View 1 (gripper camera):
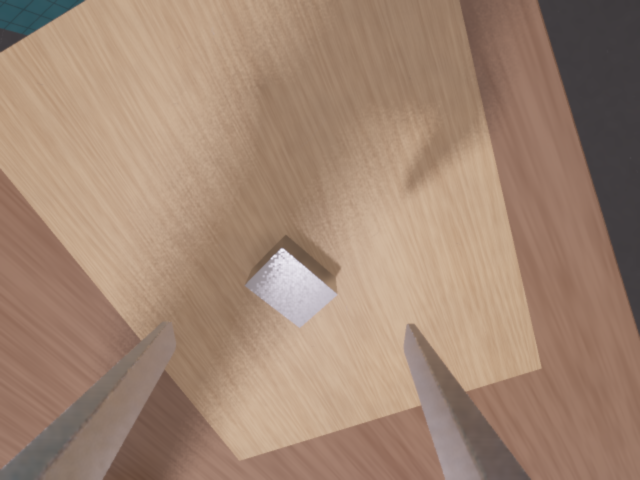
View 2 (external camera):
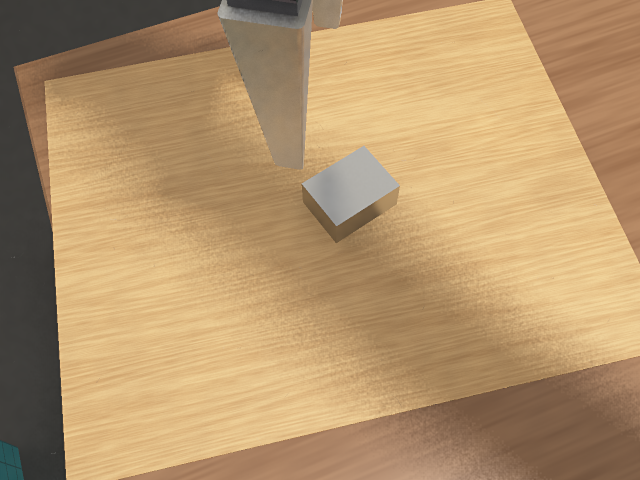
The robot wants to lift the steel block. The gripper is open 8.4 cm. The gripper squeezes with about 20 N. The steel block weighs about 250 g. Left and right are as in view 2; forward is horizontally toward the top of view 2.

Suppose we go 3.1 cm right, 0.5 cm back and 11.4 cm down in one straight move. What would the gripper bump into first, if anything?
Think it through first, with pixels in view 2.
Path of the gripper's tip: [309, 92] to [363, 214]
Height above the table: 9.0 cm to -2.4 cm
After 9.4 cm, a finger hits the table at [358, 136].
Answer: The table
